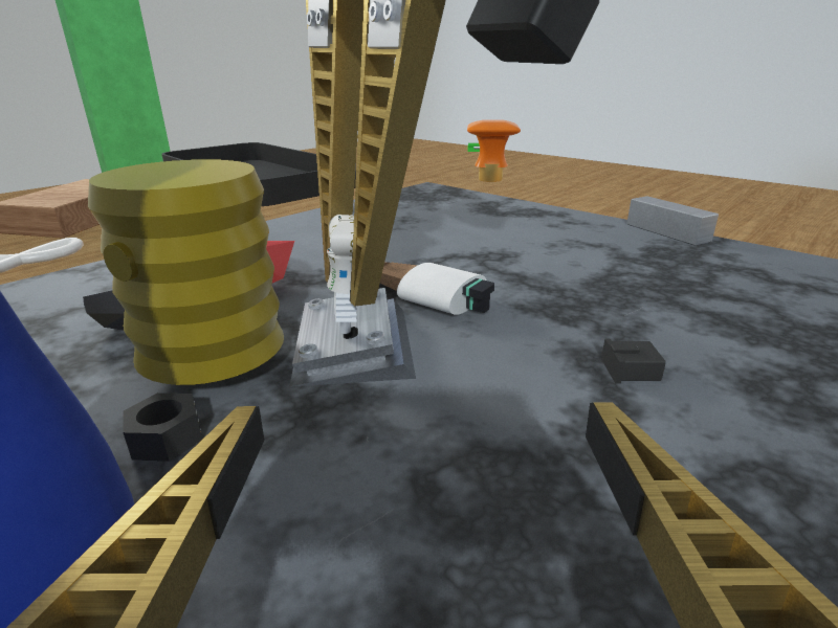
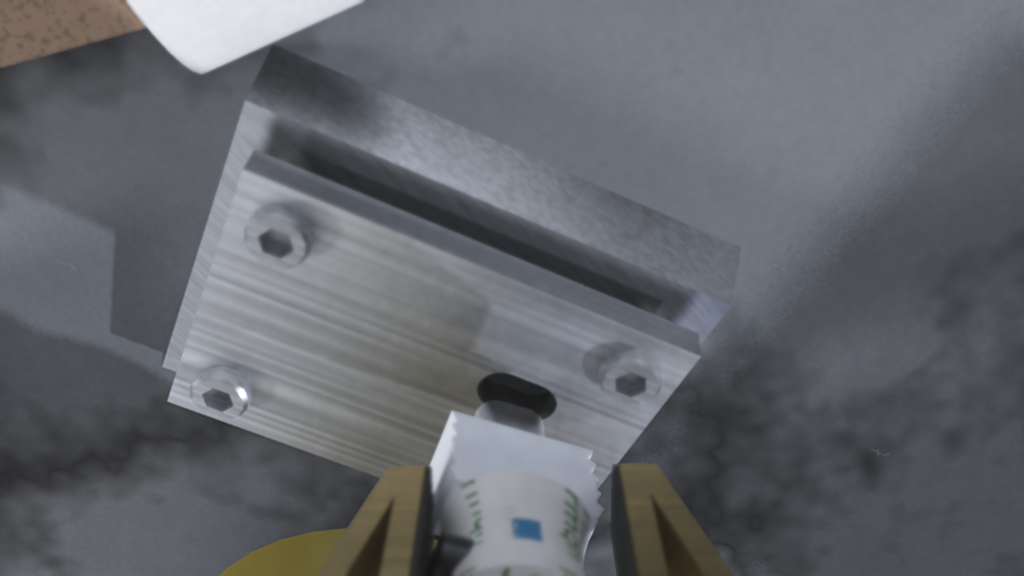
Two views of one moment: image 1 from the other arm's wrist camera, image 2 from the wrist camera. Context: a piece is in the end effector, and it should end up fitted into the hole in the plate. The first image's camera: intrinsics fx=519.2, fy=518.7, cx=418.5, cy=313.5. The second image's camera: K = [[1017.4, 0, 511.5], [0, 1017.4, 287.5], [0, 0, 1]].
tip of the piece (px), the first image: [344, 328]
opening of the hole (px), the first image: [350, 332]
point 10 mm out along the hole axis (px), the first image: [344, 309]
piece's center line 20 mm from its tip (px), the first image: [345, 280]
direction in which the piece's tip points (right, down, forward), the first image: [-0.07, 0.88, 0.46]
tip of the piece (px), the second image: [508, 420]
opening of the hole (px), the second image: [517, 397]
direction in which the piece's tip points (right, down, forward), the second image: [-0.04, -0.44, 0.90]
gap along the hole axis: 2.1 mm
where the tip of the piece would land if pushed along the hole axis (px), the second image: [510, 407]
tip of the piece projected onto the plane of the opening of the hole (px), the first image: [346, 333]
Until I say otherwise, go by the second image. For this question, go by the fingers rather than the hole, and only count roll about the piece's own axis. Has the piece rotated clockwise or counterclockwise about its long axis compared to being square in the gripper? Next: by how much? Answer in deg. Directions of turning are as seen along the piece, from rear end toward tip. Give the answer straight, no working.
21 deg clockwise
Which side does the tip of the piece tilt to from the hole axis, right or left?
left
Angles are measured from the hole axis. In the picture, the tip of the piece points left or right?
left
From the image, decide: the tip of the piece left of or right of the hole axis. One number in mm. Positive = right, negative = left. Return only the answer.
-0.6
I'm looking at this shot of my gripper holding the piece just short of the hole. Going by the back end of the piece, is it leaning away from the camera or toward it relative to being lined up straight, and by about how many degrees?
Toward the camera, 12°
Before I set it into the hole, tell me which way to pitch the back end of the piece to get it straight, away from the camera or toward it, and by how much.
Away from the camera by 12°
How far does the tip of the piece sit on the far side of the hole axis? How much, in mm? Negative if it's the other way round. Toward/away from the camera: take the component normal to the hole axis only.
1.6
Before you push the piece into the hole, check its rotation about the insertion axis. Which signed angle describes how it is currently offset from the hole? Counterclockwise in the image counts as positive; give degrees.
+4°
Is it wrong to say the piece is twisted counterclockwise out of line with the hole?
No
